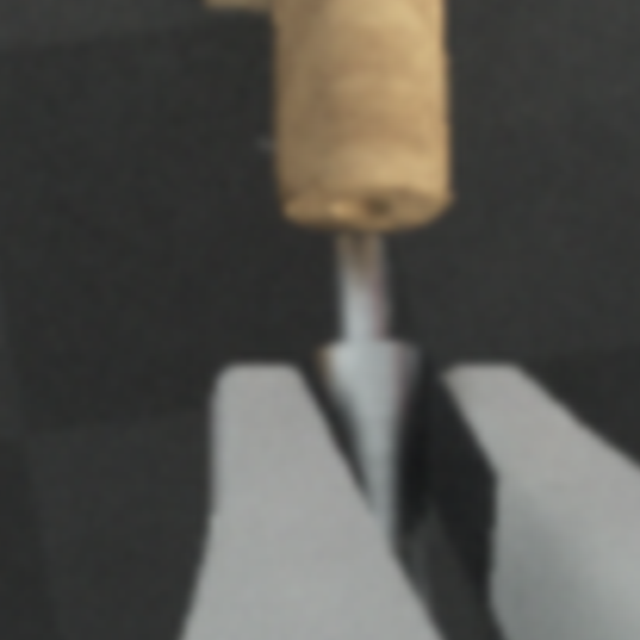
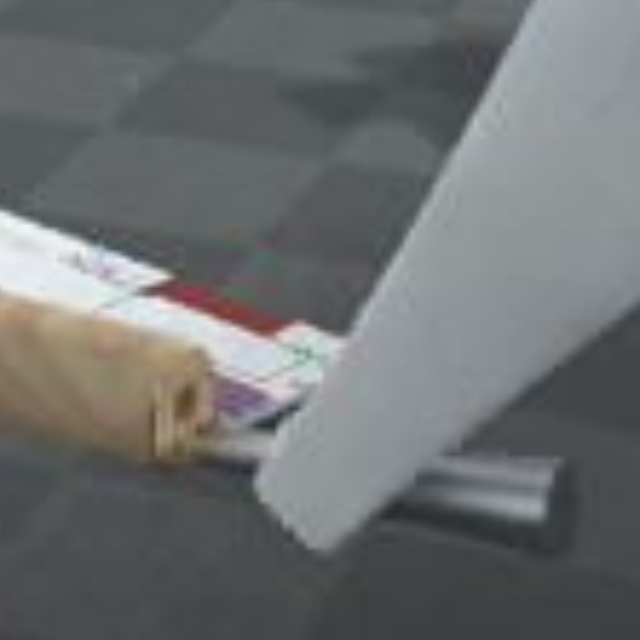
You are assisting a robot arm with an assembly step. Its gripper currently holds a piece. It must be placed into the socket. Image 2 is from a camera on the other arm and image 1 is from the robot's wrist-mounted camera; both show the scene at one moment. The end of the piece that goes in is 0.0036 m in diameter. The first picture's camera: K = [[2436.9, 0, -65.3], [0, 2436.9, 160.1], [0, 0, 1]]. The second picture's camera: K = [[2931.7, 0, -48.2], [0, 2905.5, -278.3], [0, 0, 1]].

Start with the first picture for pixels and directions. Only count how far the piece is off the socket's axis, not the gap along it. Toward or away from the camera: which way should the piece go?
Toward the camera
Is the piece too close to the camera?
No.
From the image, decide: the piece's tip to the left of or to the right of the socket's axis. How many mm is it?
Left, 0.5 mm
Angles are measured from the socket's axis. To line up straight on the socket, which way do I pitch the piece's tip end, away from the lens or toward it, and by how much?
Toward the lens, 4°
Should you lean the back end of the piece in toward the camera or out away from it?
away
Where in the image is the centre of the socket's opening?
(363,208)
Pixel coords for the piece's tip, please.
(356,241)
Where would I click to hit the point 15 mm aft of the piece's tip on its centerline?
(373,468)
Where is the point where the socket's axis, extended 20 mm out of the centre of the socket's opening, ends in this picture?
(373,523)
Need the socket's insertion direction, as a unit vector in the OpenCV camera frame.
[0.03, -0.95, 0.32]
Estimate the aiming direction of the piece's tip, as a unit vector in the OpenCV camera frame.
[0.00, -0.92, 0.39]
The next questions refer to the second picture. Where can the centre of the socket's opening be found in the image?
(185,406)
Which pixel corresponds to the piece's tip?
(199,443)
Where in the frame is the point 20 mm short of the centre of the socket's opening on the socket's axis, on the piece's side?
(414,470)
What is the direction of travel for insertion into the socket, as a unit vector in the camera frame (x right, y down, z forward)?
[-0.83, -0.12, 0.54]
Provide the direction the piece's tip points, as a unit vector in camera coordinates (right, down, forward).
[-0.84, -0.04, 0.53]
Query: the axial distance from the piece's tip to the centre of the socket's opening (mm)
1.3 mm
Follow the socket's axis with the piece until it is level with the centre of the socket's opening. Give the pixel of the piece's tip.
(185,439)
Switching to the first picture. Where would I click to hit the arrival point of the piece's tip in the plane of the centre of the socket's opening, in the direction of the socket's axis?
(356,221)
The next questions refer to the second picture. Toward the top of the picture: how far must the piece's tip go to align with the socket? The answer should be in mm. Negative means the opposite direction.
2.5
